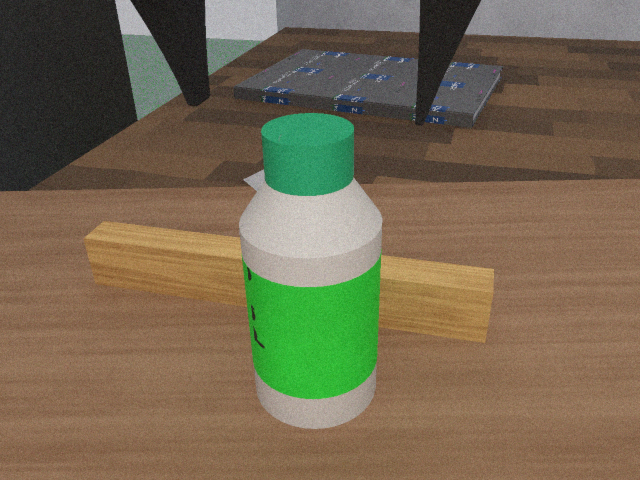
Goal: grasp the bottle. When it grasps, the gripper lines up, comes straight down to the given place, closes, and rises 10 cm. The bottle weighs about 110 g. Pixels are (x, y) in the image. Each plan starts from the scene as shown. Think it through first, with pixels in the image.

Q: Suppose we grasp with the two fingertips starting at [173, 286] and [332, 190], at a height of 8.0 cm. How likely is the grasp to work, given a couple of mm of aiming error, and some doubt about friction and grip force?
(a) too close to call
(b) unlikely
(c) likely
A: Way in: a finger hits the bottle at [320, 119].
Answer: b

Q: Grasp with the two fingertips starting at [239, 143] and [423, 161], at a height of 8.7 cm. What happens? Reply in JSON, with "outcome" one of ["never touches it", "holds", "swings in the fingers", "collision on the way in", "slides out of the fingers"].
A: Way in: clear.
Between the pads: nothing. They close 0.4 cm to the side of it.
Answer: {"outcome": "never touches it"}
